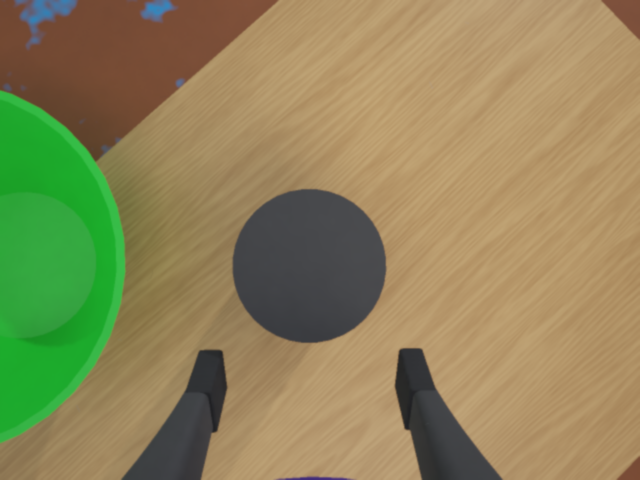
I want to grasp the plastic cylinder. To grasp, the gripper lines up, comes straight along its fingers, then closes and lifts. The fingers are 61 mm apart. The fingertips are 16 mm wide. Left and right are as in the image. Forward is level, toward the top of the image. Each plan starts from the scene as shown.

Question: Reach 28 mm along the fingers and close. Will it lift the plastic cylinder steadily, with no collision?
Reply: No.

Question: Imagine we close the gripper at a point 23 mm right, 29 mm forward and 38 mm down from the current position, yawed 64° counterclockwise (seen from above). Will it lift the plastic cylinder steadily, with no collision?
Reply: No.

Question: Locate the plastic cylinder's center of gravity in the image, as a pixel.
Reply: (309, 264)

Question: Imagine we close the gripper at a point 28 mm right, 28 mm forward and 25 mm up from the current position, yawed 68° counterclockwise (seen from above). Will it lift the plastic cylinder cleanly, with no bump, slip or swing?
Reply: No.

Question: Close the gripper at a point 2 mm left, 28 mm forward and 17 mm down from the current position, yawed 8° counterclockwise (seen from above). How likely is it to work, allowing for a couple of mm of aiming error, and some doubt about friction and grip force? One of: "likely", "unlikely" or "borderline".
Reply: likely

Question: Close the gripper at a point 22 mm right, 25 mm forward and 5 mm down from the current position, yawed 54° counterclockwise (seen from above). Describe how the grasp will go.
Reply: It slips out as the fingers close.

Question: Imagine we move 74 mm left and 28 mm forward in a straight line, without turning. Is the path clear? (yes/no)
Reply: no

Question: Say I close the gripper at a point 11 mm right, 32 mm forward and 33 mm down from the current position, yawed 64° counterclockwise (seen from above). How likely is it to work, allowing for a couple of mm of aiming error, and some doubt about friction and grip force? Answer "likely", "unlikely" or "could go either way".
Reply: likely

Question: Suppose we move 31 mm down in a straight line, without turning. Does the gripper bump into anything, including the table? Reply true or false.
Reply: false

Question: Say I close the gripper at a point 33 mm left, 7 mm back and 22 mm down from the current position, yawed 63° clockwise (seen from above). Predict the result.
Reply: The fingers miss it, and close on air.

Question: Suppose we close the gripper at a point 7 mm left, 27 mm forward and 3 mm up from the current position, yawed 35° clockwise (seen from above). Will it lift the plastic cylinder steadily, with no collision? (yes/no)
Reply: yes

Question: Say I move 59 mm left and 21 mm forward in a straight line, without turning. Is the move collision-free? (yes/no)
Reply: no
